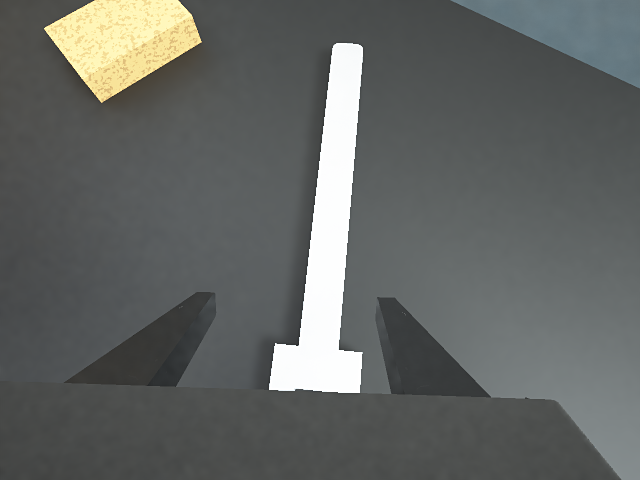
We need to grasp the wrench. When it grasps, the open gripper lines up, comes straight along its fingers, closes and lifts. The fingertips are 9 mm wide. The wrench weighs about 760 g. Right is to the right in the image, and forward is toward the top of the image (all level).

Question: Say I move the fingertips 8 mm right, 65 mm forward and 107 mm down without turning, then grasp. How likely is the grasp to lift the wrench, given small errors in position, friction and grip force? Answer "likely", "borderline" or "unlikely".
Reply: likely

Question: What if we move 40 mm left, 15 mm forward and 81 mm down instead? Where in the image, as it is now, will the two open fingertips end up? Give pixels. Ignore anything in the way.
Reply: [181, 302] and [281, 305]

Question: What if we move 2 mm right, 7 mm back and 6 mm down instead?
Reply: [225, 325] and [381, 329]

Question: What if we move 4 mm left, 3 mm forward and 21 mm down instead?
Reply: [220, 304] and [359, 308]

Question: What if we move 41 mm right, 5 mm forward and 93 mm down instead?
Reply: [331, 322] and [428, 325]

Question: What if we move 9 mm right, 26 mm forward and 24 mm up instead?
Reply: [233, 202] and [414, 207]

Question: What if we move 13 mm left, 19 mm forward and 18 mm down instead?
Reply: [197, 261] and [334, 265]

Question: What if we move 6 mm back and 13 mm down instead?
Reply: [223, 326] and [372, 331]

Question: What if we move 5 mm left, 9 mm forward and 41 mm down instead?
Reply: [230, 300] and [352, 303]
